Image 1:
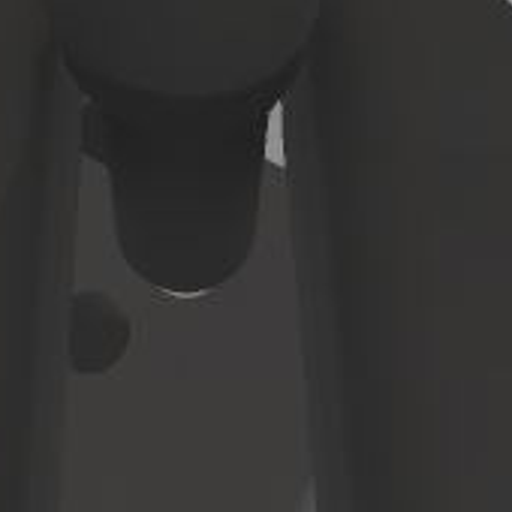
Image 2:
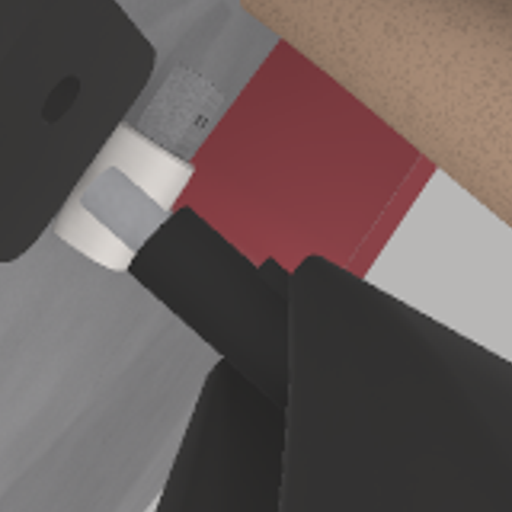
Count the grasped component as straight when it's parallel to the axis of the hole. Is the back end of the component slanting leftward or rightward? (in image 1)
It slants rightward.

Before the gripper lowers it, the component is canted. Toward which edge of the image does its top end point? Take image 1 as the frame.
Right

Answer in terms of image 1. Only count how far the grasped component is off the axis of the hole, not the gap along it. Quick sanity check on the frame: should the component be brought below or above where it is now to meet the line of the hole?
Below

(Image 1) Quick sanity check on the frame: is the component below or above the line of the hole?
Above

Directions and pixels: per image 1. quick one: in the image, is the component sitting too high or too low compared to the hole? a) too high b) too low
a

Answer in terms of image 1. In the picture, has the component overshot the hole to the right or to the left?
It has overshot to the right.
